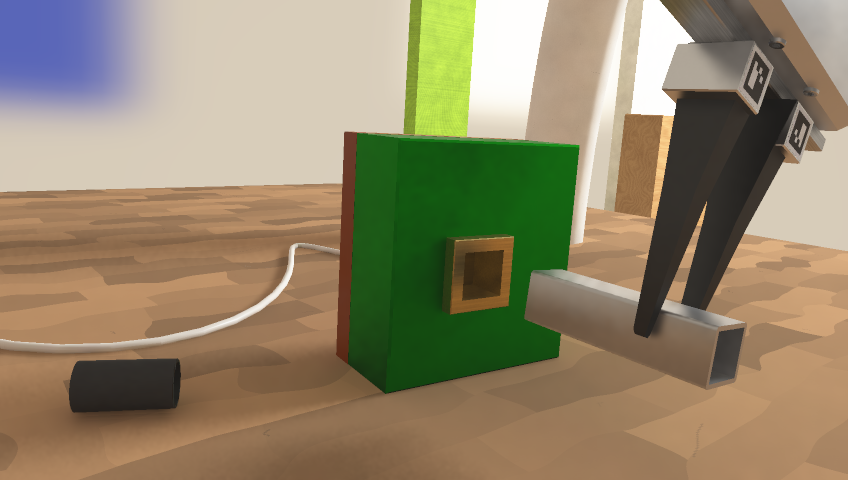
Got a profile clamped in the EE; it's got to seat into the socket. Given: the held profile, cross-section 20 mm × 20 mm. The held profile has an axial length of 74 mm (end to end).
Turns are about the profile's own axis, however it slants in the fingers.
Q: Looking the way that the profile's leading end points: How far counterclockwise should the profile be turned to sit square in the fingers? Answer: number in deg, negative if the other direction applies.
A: -17

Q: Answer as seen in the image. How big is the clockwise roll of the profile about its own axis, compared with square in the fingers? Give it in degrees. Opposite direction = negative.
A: -17

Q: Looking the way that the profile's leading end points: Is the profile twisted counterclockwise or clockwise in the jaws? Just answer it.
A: counterclockwise

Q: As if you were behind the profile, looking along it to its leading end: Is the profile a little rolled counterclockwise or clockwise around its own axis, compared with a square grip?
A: counterclockwise
